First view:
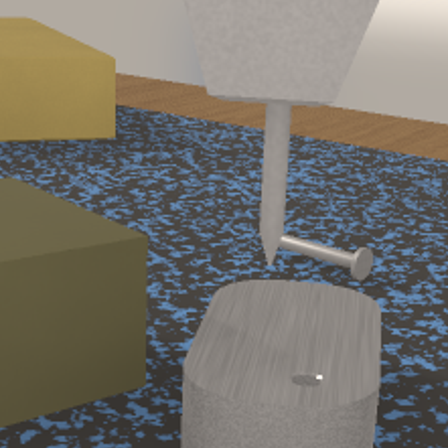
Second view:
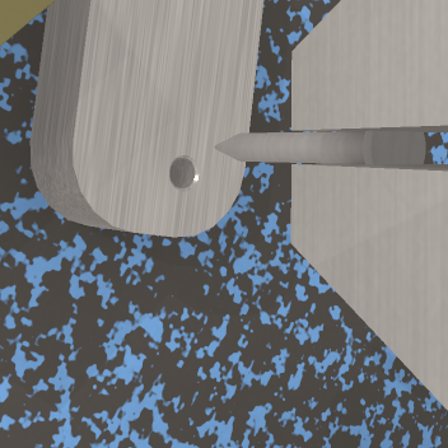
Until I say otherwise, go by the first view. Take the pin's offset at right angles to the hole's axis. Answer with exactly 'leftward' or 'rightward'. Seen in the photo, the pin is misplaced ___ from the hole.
leftward

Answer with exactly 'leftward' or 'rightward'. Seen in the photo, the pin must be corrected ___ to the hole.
rightward

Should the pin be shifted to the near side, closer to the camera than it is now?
Yes

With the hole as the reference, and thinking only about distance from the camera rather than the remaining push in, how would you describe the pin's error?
Further from the camera than the target
